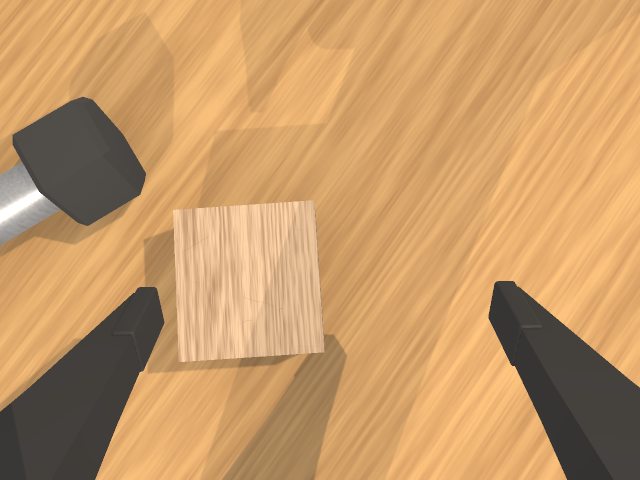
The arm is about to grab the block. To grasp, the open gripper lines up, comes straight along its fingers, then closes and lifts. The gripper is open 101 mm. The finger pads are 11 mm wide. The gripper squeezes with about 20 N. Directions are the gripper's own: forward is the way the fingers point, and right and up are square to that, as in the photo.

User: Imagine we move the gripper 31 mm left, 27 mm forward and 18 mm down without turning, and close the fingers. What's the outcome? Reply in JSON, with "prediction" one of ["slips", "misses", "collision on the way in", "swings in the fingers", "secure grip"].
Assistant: {"prediction": "misses"}
